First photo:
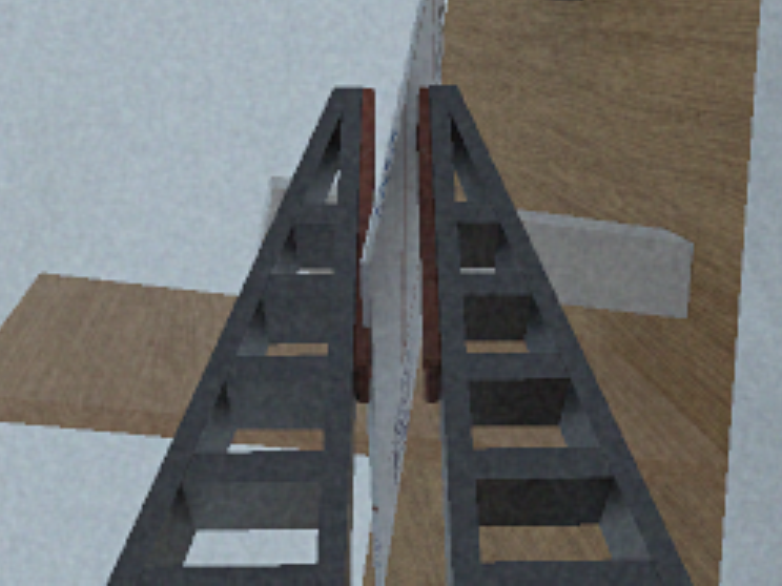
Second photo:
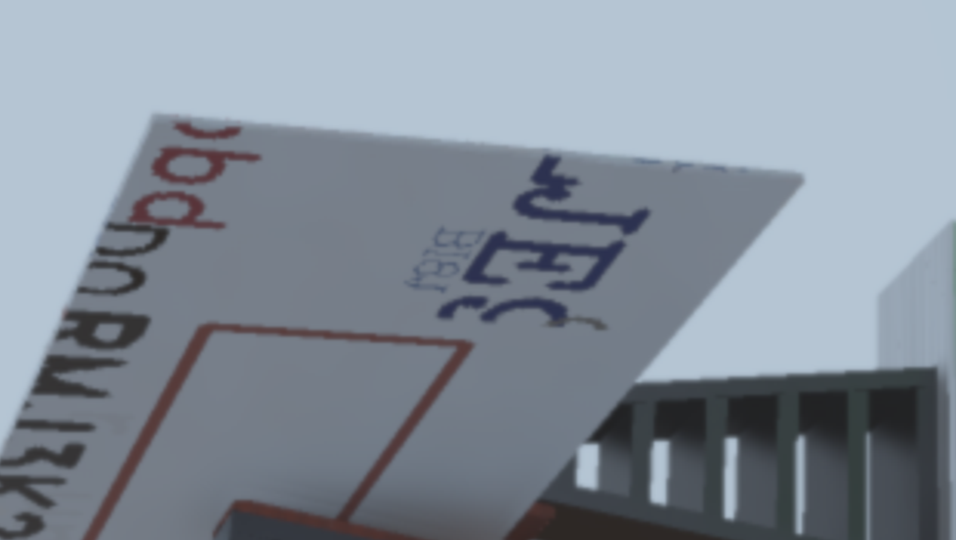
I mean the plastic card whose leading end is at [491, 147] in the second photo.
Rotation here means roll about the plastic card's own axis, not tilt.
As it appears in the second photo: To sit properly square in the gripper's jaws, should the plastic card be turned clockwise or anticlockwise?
Clockwise
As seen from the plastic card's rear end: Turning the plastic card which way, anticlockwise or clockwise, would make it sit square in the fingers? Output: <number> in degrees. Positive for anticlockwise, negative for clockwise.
10.5
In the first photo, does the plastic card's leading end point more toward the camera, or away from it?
Away
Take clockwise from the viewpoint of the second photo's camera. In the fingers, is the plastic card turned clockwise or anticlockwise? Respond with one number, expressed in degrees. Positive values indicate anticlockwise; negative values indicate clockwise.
10.5
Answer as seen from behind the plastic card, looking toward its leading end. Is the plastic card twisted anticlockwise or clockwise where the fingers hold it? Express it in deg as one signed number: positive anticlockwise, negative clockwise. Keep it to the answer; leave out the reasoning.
-10.5
